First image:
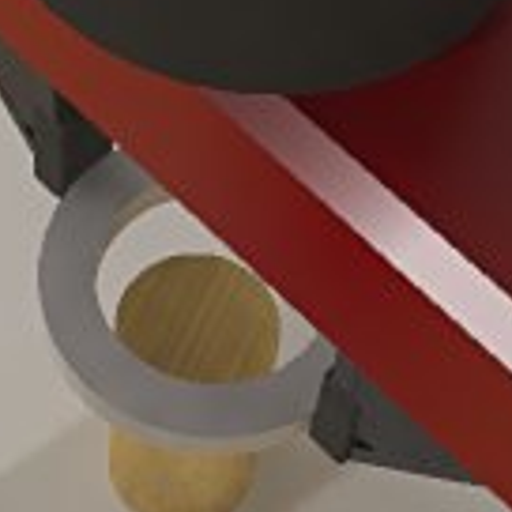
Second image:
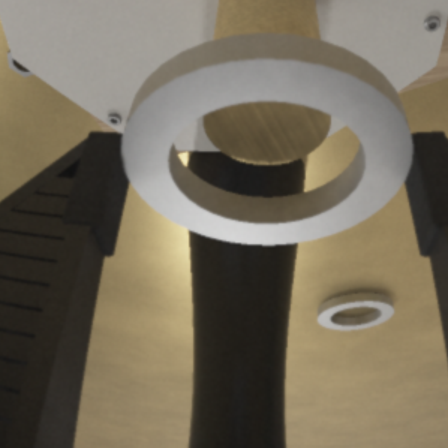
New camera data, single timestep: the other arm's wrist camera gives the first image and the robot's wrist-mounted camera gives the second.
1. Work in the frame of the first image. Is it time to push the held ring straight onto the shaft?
Yes. It's lined up and straight, so guide it straight on.
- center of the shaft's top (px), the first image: [197, 326]
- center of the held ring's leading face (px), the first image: [211, 297]
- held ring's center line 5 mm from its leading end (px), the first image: [213, 277]
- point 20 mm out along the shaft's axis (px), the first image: [207, 246]
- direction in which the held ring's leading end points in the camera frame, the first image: [-0.04, 0.44, 0.90]
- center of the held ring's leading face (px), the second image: [267, 143]
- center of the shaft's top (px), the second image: [267, 124]
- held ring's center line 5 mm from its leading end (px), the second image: [267, 170]
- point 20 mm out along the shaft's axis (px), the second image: [267, 235]
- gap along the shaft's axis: 5.4 mm
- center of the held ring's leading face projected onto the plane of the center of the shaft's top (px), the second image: [267, 116]
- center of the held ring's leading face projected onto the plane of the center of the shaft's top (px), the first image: [208, 317]
